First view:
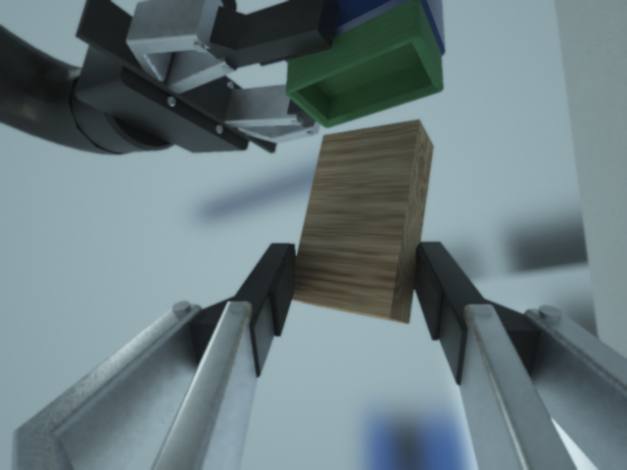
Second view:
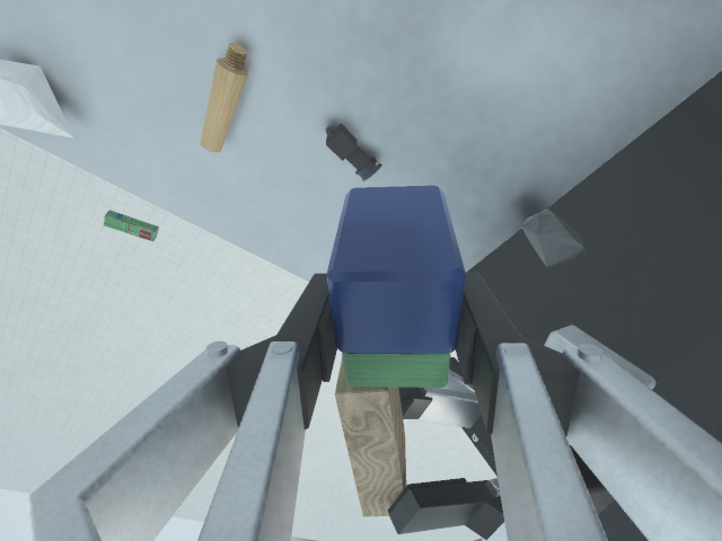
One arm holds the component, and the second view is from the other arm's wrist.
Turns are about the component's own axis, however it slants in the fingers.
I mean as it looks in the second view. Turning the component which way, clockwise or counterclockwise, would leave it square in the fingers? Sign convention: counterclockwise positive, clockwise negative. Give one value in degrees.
27
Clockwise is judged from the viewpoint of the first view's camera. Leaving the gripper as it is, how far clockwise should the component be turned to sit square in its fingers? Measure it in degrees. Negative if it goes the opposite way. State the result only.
27
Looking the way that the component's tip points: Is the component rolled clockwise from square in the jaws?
no
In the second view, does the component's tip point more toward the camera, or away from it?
toward
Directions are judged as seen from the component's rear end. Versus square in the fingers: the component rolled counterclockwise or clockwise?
counterclockwise
